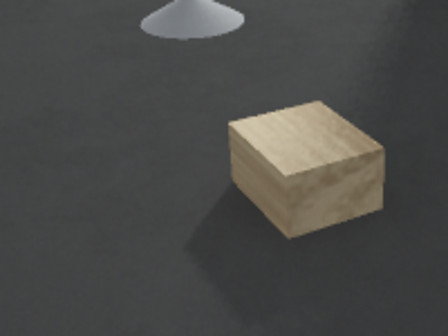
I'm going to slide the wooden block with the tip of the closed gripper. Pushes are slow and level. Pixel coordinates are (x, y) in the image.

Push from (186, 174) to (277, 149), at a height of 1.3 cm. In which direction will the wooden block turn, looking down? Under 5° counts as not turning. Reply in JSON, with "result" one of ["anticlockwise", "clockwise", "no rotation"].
{"result": "clockwise"}
